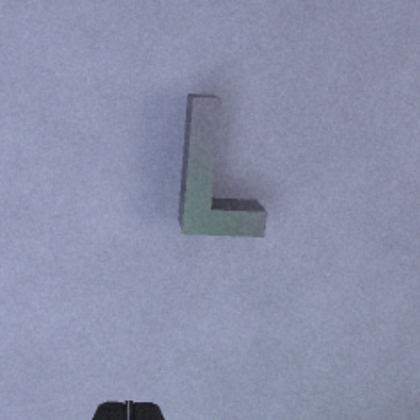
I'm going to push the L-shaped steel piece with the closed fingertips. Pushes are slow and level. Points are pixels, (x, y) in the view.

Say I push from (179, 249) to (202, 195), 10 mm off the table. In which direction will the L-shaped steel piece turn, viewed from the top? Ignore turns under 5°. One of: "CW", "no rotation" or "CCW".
no rotation
